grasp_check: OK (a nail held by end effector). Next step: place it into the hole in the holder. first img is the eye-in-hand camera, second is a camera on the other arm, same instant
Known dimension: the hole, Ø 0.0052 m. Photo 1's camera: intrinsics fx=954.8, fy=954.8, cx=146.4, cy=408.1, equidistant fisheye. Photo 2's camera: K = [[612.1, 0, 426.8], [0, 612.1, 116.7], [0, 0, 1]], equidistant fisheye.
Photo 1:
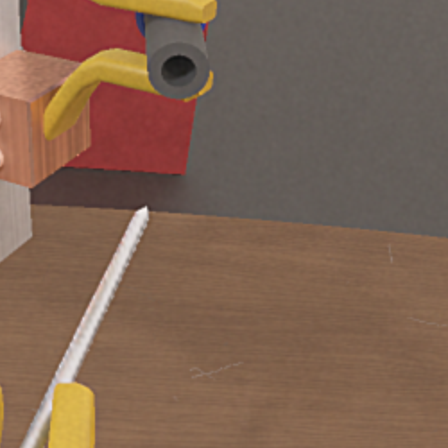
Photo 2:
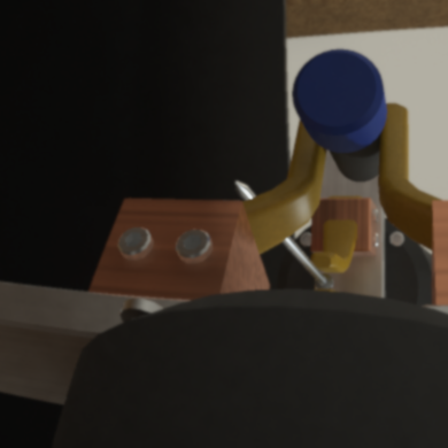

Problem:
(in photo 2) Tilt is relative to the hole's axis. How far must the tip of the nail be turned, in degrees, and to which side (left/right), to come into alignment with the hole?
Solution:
6 degrees, right
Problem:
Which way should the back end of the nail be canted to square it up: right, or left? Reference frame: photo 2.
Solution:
It should be canted left.
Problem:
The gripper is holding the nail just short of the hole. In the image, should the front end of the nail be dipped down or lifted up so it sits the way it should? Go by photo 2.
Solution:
down
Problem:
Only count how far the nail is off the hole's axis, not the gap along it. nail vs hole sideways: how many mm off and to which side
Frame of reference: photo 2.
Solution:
23.4 mm, left
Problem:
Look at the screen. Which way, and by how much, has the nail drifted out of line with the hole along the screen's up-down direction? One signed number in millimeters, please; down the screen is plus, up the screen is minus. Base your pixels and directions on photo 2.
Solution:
+4.9 mm
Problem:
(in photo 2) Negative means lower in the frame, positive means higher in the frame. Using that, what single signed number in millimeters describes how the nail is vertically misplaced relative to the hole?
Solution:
-4.9 mm
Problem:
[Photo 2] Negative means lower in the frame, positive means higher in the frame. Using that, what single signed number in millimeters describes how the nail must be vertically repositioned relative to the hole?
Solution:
+4.9 mm
